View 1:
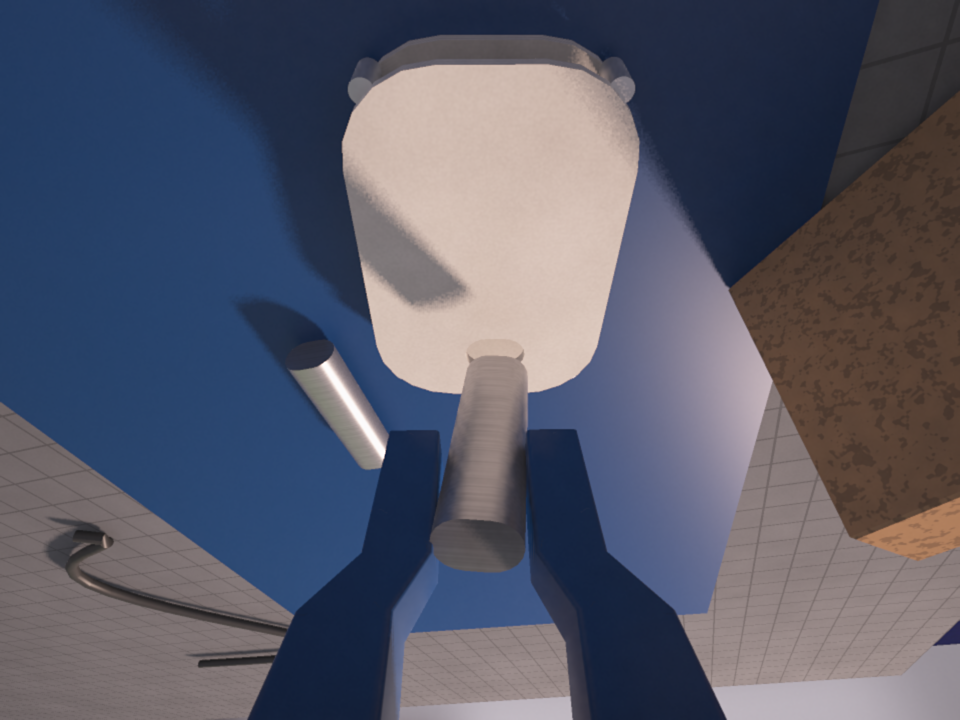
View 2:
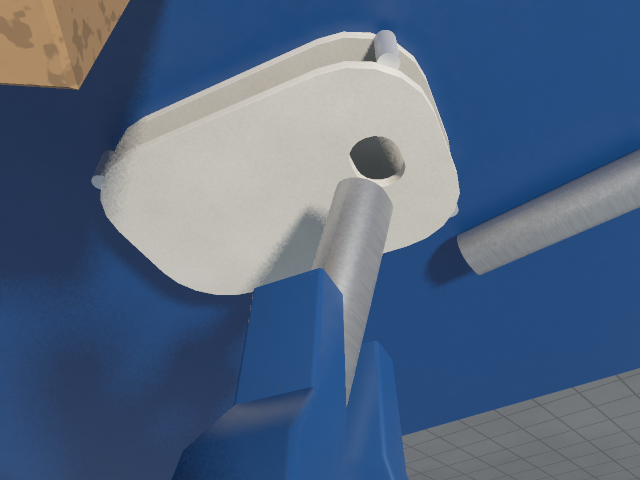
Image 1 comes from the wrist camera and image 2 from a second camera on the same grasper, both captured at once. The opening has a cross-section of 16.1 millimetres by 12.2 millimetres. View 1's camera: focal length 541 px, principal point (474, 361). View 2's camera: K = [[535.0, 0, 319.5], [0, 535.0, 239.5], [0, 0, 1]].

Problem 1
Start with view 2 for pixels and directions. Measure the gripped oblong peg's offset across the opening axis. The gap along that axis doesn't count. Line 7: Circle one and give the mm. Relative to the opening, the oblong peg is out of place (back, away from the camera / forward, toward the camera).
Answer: Back, away from the camera, 1.0 mm

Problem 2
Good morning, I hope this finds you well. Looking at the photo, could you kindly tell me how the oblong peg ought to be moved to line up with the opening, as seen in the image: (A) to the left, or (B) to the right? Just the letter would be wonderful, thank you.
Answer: B

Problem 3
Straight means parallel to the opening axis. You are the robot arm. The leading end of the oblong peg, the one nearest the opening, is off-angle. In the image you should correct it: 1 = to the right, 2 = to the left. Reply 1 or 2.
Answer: 2

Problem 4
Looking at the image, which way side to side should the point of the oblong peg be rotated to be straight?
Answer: Left

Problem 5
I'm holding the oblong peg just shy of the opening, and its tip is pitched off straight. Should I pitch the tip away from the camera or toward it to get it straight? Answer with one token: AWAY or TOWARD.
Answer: AWAY

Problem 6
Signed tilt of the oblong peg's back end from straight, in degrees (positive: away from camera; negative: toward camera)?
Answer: +10.9°

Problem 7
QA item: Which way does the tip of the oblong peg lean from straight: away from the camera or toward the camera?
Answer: The tip leans 10.9° toward the camera.
